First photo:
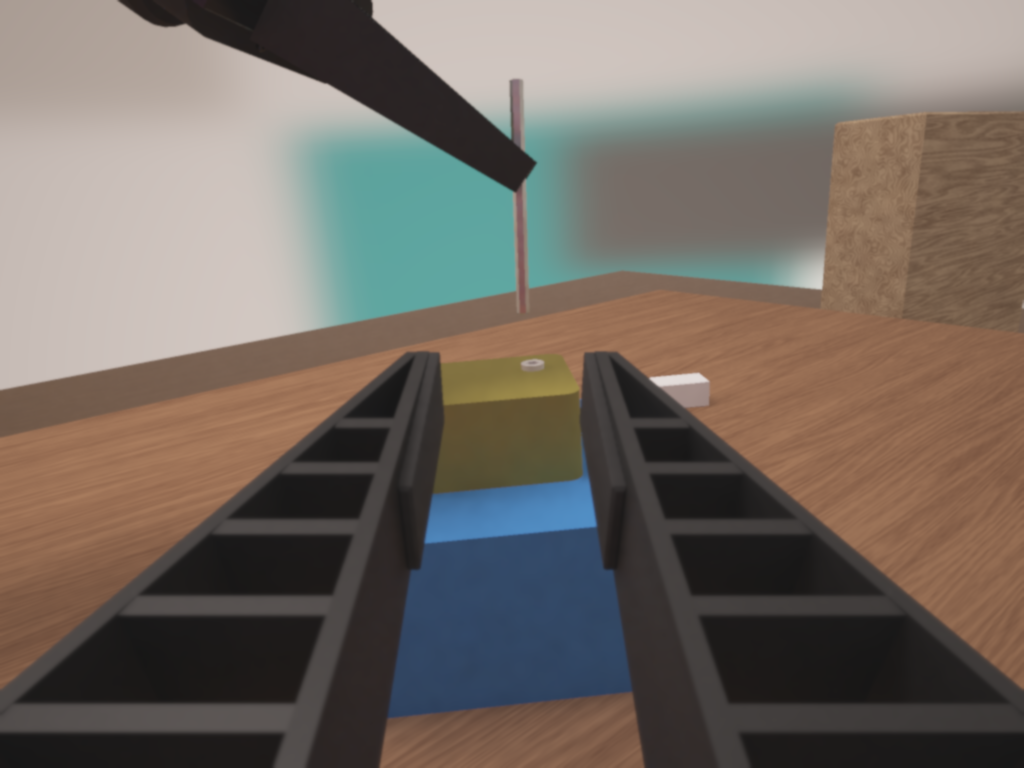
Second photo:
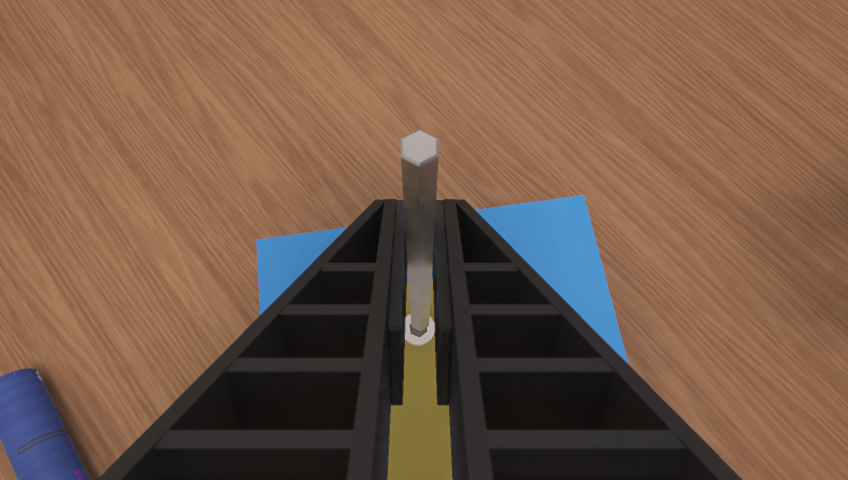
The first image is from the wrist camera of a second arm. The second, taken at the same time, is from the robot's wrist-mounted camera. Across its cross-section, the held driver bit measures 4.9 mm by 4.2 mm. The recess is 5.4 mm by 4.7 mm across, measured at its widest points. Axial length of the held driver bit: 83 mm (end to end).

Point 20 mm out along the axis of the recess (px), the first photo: [529, 313]
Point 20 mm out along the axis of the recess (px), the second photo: [418, 312]
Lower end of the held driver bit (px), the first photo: [523, 313]
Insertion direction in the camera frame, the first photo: [0.07, 0.95, 0.31]
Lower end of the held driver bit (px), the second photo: [420, 321]
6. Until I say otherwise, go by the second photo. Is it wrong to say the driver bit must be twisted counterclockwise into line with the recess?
No
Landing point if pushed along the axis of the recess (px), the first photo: [526, 363]
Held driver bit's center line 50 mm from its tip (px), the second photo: [419, 248]
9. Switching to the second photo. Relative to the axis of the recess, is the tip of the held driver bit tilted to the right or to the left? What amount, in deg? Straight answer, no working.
0°
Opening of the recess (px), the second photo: [418, 327]
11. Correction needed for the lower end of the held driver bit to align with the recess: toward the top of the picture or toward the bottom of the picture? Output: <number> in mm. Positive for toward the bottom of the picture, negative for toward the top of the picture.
-2
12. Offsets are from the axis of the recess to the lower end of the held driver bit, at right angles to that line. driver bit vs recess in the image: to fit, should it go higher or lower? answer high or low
high
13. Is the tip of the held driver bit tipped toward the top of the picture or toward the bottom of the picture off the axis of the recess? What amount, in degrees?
Down, 2°
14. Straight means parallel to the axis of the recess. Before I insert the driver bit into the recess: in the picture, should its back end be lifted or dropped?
Dropped
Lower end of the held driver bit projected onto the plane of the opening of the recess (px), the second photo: [420, 336]
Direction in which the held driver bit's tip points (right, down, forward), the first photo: [0.04, 0.95, 0.31]
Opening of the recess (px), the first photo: [532, 362]
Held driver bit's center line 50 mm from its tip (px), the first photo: [519, 178]
